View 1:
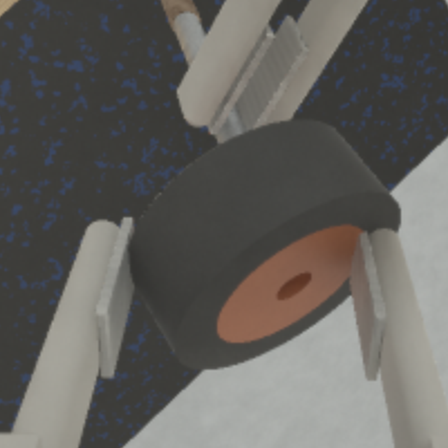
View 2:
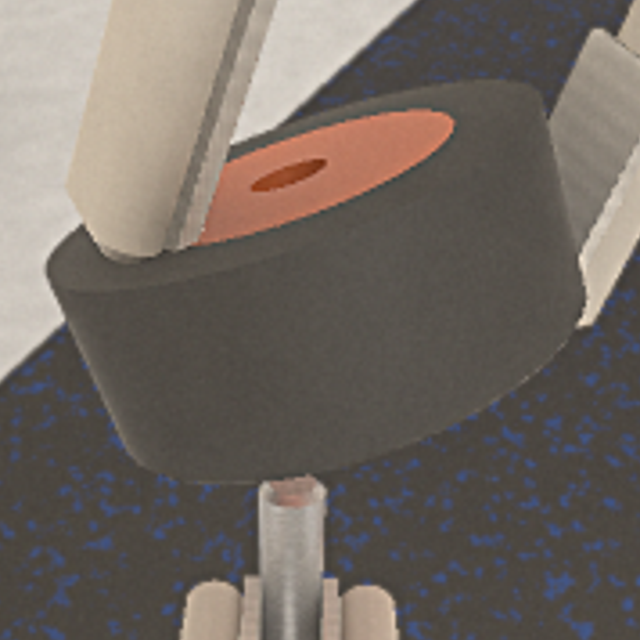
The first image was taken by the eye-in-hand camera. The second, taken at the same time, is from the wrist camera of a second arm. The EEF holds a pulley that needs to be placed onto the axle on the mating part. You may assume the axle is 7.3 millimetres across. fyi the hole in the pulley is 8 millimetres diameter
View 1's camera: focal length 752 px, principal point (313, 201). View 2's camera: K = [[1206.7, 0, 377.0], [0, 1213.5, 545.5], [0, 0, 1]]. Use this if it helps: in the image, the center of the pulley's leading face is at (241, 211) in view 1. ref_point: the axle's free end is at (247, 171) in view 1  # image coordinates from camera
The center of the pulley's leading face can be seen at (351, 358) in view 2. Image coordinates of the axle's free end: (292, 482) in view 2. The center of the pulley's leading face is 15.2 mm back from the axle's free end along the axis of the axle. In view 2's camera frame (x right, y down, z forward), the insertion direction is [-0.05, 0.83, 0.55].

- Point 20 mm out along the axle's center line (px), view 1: (272, 233)
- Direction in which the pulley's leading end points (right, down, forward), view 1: [-0.55, -0.71, 0.44]
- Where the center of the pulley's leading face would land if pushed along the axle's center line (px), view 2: (346, 484)
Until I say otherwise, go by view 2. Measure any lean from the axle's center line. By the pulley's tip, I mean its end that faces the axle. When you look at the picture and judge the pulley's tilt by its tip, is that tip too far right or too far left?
The tip is too far right.
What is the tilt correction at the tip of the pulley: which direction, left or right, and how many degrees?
Left, 20°
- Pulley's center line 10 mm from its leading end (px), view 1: (267, 248)
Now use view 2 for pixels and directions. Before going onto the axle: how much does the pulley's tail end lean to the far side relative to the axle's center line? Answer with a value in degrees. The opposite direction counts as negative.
3
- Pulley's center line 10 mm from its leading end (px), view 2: (320, 269)
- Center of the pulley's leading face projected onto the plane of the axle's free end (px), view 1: (223, 165)
